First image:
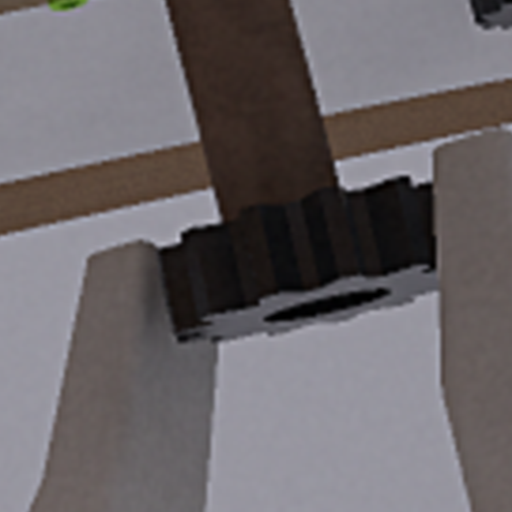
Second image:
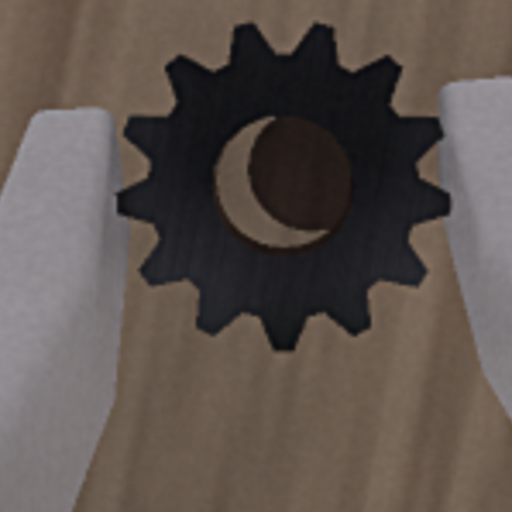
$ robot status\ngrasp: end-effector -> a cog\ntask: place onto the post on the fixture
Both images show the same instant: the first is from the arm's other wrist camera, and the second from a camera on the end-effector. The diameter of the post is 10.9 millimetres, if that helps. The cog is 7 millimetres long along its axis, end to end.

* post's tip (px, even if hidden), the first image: x=284, y=218
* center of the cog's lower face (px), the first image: x=308, y=223
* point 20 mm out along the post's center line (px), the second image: x=317, y=162
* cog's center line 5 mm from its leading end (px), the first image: x=321, y=279
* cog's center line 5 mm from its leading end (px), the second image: x=283, y=184
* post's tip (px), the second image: x=311, y=168
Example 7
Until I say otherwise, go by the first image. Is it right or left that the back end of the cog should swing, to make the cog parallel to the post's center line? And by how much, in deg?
1.1 degrees right
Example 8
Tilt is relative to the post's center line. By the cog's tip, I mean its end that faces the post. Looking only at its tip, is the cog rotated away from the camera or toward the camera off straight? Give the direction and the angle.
Away from the camera, 4.2°
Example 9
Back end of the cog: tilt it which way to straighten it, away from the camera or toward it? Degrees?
Away from the camera, 4.2°
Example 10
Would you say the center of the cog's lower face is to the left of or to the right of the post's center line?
right
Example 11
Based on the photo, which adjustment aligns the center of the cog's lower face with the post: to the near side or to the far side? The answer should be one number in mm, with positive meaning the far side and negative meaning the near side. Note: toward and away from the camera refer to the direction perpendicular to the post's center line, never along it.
+1.8
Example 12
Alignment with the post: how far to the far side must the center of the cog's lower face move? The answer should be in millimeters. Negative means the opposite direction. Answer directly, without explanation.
+1.8
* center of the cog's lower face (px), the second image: x=283, y=181
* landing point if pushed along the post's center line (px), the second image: x=283, y=181
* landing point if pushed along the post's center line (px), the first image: x=305, y=210
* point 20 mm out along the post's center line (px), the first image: x=339, y=441
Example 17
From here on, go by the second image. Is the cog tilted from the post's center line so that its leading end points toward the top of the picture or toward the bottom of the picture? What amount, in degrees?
4.3 degrees up
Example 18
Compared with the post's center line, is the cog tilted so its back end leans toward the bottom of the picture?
yes
